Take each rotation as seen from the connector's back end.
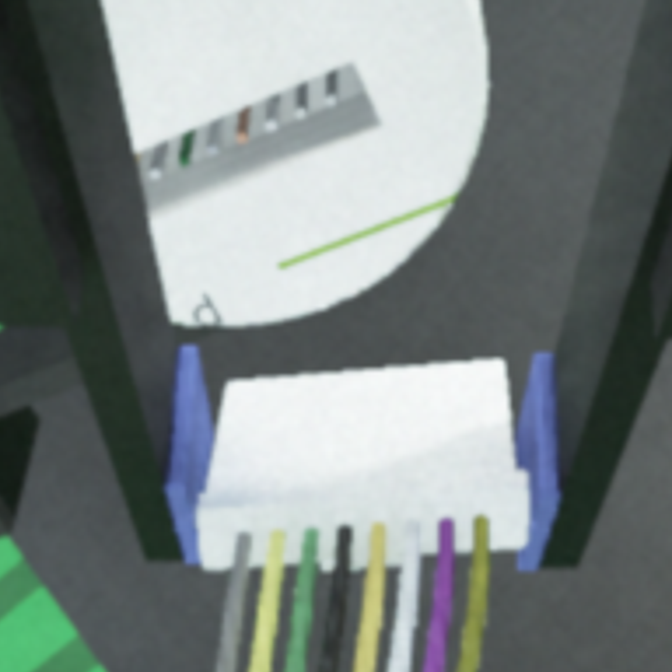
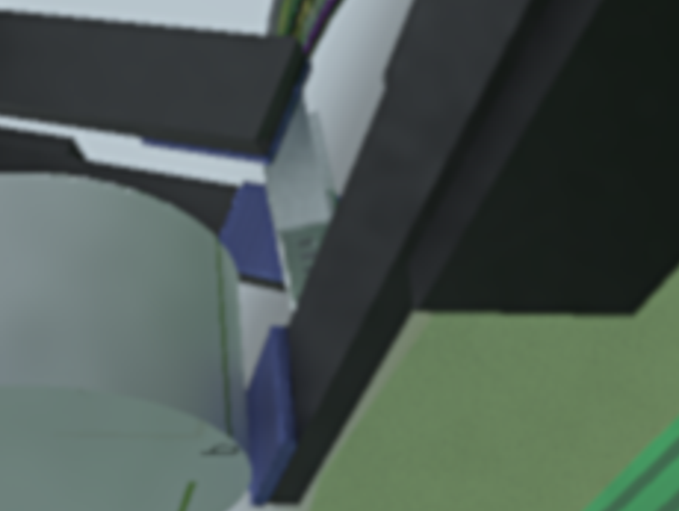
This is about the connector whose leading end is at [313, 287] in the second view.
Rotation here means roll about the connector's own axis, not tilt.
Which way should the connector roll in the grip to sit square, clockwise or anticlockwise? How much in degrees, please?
Clockwise, 7°

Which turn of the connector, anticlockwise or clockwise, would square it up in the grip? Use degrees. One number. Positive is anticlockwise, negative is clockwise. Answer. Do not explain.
-7
